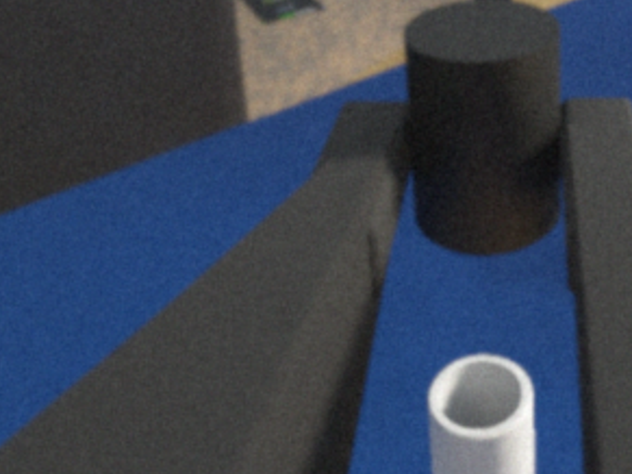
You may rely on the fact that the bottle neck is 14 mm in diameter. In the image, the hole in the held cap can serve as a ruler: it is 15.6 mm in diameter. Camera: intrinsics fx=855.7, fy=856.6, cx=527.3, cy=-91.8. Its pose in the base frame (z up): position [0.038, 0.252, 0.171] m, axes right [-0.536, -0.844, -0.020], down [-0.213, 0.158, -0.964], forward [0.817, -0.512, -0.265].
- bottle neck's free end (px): (480, 393)
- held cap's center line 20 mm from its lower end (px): (483, 64)
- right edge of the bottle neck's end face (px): (531, 389)
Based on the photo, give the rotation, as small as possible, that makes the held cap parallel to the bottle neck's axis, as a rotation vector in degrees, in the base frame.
[0, 0, 0]
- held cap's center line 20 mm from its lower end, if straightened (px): (483, 64)
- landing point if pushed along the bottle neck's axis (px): (495, 393)
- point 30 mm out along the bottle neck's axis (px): (471, 199)
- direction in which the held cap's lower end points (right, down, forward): [0.02, 0.96, 0.26]
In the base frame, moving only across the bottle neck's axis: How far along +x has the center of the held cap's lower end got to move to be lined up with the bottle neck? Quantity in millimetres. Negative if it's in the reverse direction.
1
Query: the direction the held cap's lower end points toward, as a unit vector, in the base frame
[0.00, 0.00, -1.00]
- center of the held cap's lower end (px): (488, 209)
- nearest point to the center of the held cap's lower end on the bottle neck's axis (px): (472, 209)
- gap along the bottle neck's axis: 28 mm
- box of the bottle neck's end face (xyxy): [428, 354, 531, 438]
